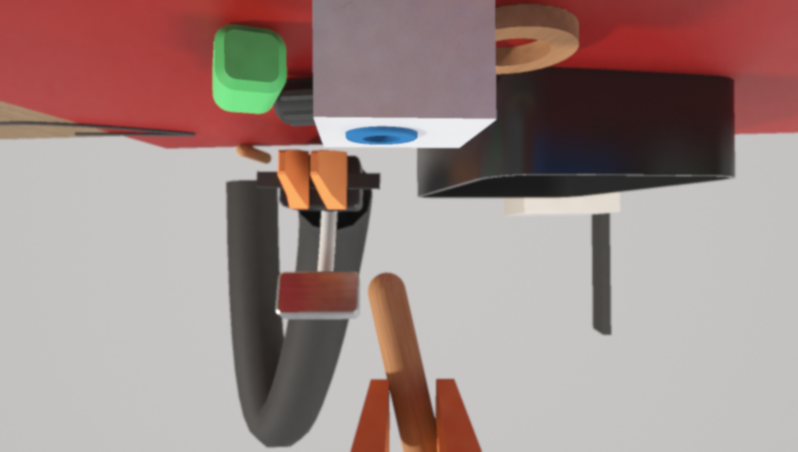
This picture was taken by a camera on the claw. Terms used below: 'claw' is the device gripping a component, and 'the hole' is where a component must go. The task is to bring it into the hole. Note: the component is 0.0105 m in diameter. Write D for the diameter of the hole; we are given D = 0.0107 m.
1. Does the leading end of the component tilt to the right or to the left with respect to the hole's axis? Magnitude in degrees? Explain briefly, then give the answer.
Leading end at [382, 273]
30 mm back along its center line: [407, 380]
If it were straight, that would be at [383, 383]
The difference has a component of 23.1 px to the right
At about 3.67 px/mm, that's 23.1 / 3.67 = 6.3 mm
Its rear end leans asin(6.3 / 30) = 12° that way, so its leading end points to the left
Answer: left, 12°
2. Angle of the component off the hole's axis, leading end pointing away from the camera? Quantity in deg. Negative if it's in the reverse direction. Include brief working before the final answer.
If it were straight, the component would be seen about 95° from end-on
It's seen about 95° from end-on
Its rear end leans 95 - 95 = 0°
Answer: 0
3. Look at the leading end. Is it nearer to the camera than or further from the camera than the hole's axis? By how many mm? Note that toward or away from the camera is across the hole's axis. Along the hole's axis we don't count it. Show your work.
Leading end at [382, 273], hole at [381, 139]
Gap along the axis ≈ 37.0 mm
Pushed straight in, it lands at [381, 137]
Its miss has a component of 2.0 px nearer to the camera
Scale that way ≈ 0.67 px/mm
Offset = 2.0 / 0.67 = 3.0 mm
Answer: nearer, 3.0 mm
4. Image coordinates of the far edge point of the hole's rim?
[381, 142]
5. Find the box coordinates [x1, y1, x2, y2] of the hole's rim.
[362, 135, 400, 142]
